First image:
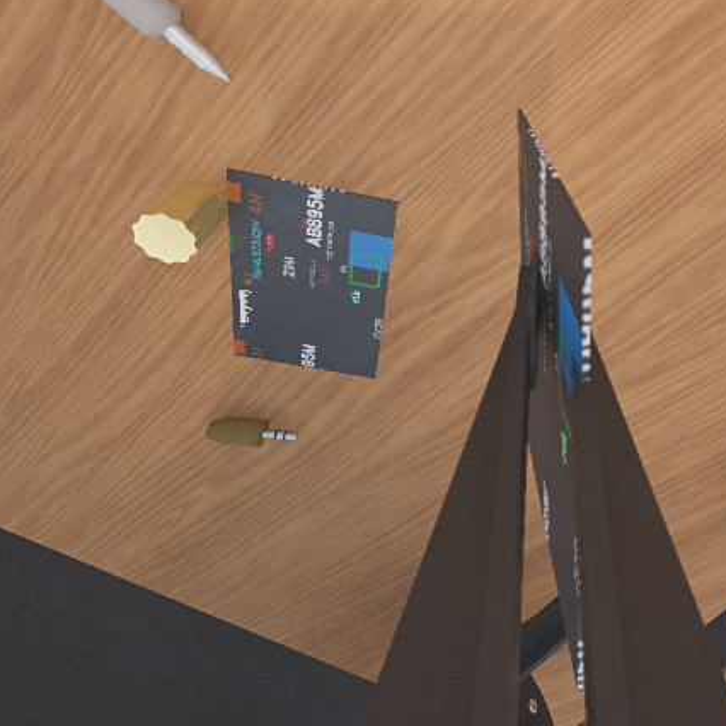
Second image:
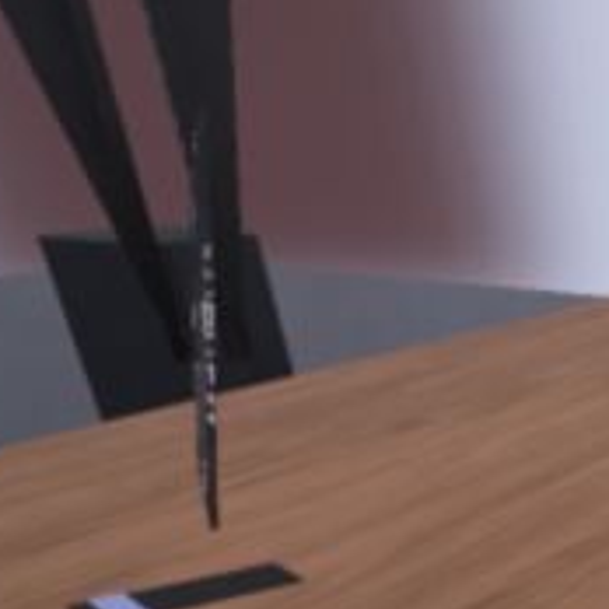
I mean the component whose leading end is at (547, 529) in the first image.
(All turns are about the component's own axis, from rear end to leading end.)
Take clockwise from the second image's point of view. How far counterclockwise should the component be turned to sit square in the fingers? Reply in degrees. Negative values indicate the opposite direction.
+12

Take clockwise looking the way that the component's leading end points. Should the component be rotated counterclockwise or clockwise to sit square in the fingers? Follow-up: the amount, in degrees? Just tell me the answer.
12 degrees clockwise

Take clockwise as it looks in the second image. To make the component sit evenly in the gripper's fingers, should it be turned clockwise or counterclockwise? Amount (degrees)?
12 degrees counterclockwise
